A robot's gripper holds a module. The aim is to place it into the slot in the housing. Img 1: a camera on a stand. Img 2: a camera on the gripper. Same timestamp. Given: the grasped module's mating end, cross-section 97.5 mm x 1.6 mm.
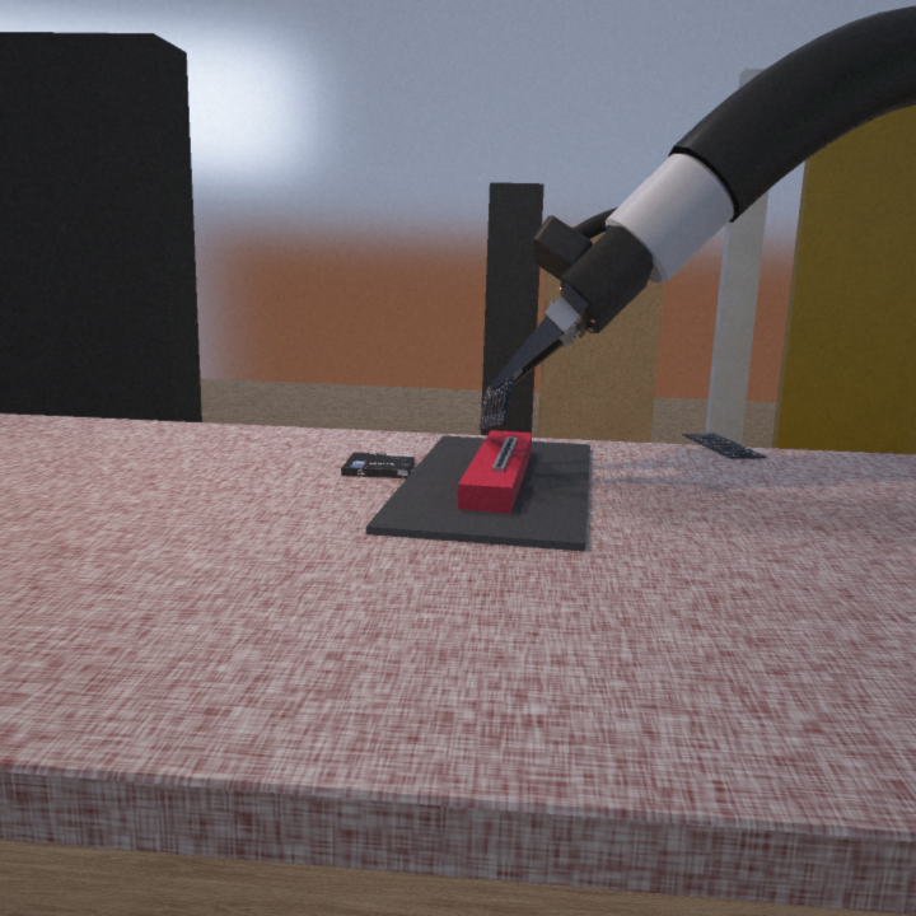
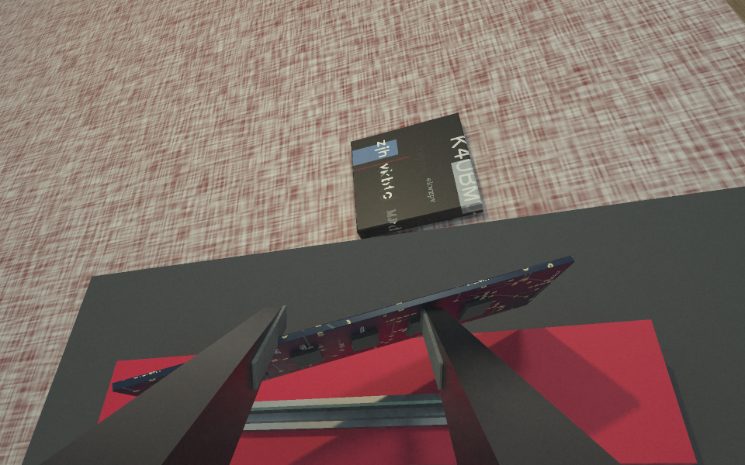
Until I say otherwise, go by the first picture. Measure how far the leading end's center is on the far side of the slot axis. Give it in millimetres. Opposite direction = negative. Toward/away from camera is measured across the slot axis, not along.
12

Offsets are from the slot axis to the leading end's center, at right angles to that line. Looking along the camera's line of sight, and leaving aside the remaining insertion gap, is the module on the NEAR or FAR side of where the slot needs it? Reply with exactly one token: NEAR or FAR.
FAR

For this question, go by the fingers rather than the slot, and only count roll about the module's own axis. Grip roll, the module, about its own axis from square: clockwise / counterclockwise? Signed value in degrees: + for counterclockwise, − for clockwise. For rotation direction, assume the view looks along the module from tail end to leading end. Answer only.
16

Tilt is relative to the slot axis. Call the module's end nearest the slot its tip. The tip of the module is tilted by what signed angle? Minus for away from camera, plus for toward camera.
+16°

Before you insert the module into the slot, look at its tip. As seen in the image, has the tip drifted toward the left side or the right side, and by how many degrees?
The left side, 8 degrees

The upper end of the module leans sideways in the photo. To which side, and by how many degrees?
Right, 8°

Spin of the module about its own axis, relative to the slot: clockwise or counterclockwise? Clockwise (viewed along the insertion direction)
counterclockwise
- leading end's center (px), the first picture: (490, 427)
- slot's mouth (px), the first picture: (505, 451)
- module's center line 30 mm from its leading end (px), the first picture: (498, 388)
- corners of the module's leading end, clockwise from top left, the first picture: (479, 429), (502, 423), (504, 424), (481, 429)
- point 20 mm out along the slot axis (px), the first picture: (506, 425)
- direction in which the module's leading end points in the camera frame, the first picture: [-0.18, 0.98, -0.03]
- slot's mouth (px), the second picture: (338, 412)
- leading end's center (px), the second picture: (359, 350)
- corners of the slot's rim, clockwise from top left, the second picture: (196, 412), (510, 399), (511, 412), (194, 423)
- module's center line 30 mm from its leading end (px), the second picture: (357, 323)
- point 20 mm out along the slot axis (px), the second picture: (312, 398)
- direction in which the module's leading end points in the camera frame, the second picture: [0.00, 0.43, 0.90]
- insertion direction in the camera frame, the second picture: [0.29, 0.51, 0.81]
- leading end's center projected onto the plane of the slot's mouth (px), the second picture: (375, 365)
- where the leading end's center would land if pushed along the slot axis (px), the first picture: (490, 447)

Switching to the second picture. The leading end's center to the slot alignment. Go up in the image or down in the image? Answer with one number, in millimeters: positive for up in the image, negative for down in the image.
-13
